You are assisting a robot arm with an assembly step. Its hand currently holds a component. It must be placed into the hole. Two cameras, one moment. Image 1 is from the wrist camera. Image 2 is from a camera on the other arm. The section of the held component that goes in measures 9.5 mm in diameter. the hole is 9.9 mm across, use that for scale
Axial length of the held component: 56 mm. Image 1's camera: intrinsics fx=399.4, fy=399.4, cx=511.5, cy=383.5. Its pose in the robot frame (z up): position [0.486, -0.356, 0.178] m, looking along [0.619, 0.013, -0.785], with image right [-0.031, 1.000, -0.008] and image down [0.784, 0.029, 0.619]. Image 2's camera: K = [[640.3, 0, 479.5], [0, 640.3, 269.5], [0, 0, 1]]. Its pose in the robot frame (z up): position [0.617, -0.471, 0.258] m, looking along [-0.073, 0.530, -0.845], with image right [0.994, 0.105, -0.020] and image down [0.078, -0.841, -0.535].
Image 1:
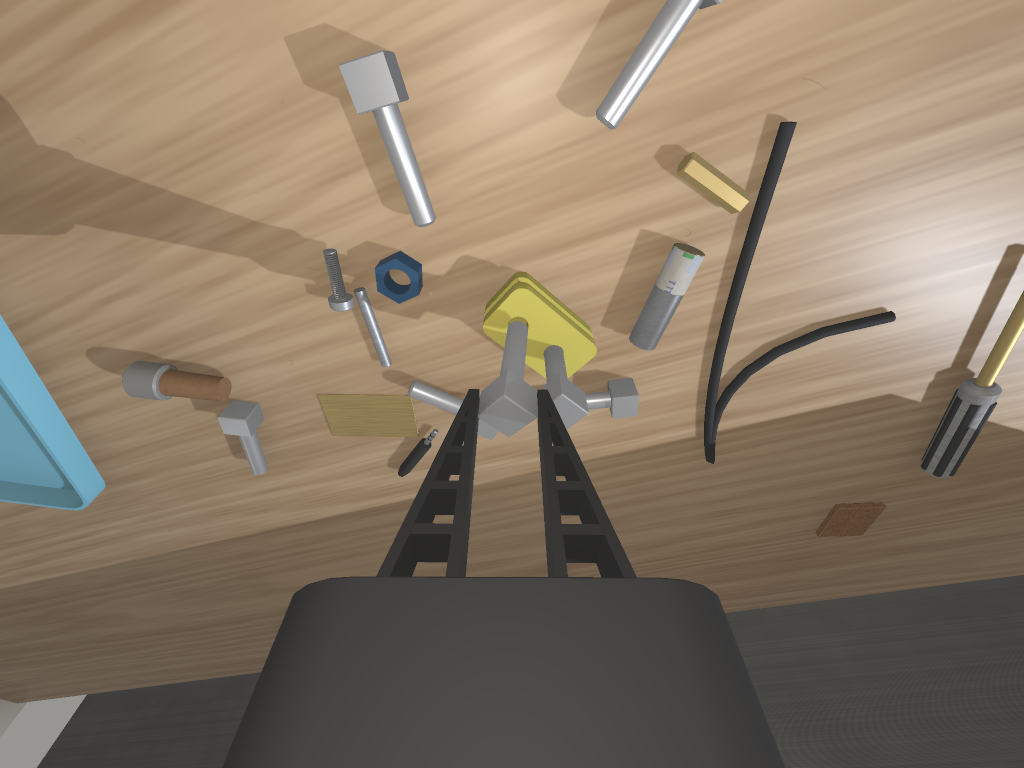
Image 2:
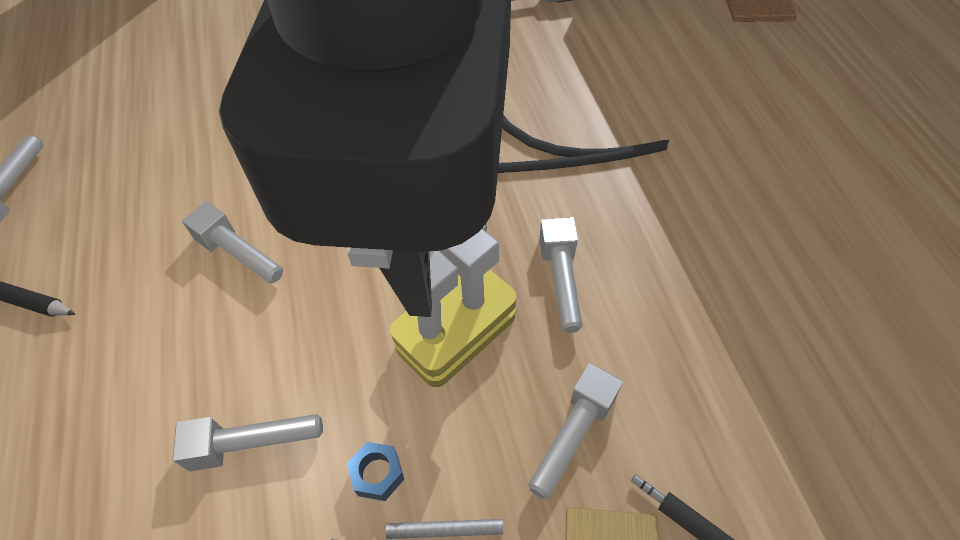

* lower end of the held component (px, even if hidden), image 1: (518, 328)
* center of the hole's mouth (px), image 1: (518, 326)
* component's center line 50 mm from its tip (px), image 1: (508, 405)
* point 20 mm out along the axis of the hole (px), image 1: (518, 349)
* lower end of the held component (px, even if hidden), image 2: (430, 329)
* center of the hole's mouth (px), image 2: (433, 334)
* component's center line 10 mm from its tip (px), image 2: (429, 320)
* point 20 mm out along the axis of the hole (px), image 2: (429, 311)
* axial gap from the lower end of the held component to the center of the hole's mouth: 4.2 mm
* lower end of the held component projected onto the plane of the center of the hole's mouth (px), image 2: (430, 333)
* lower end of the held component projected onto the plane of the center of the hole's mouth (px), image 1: (517, 323)
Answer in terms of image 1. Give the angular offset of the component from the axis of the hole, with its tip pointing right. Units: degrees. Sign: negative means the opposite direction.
4
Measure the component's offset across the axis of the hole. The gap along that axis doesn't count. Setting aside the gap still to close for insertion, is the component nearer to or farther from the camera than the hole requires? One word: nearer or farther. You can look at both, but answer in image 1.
nearer
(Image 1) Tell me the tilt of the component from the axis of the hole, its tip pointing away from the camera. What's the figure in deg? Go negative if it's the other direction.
-4
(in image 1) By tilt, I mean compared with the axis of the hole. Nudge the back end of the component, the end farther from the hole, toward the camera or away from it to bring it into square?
Toward the camera
